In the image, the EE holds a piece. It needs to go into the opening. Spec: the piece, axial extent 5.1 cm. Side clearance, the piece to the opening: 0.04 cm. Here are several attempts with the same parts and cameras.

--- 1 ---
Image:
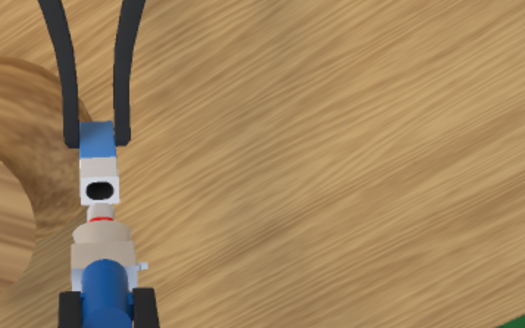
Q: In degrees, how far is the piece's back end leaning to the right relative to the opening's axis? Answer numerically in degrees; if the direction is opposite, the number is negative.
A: 0.0

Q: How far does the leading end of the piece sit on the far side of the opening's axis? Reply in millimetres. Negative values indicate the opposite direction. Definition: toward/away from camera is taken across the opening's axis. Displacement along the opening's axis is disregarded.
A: 0.0

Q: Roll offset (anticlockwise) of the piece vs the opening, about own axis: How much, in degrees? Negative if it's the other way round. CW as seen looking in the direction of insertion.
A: 0.0
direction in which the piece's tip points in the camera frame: [-0.08, -0.31, 0.95]

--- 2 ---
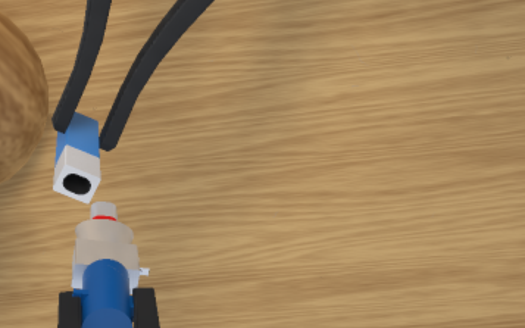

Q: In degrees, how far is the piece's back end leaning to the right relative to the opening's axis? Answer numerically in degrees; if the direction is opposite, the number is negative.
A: -0.5

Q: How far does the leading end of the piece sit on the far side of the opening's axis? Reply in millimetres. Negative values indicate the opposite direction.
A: 3.5

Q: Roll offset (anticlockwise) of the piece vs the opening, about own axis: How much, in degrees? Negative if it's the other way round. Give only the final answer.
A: 16.6
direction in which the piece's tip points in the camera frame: [-0.06, -0.32, 0.95]

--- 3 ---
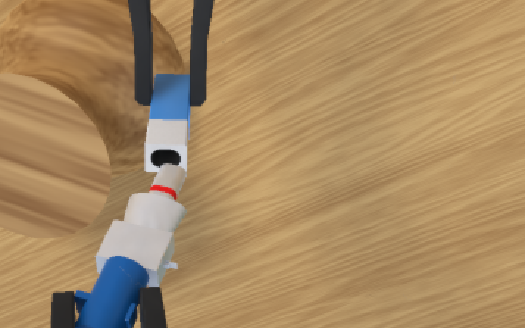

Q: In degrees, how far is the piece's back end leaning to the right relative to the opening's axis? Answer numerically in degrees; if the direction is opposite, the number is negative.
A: -14.7

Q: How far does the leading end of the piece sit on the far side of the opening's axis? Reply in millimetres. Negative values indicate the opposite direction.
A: 0.8

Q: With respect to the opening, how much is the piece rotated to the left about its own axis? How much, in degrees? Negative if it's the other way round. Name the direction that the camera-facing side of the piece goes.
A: -0.4
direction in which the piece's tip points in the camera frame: [0.34, -0.60, 0.73]

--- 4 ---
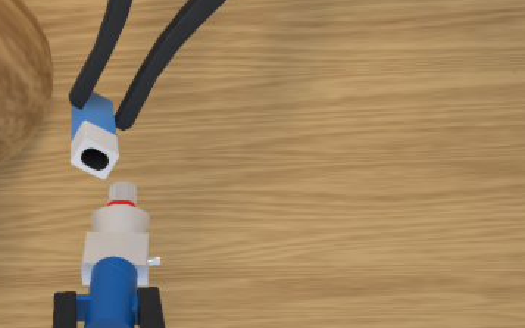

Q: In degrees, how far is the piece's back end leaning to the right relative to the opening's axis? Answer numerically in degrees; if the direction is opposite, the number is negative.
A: -7.0

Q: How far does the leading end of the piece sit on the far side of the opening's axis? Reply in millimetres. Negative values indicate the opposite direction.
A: 5.0

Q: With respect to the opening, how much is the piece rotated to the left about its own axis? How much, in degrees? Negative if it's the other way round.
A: 30.8
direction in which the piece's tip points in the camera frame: [0.03, -0.46, 0.89]
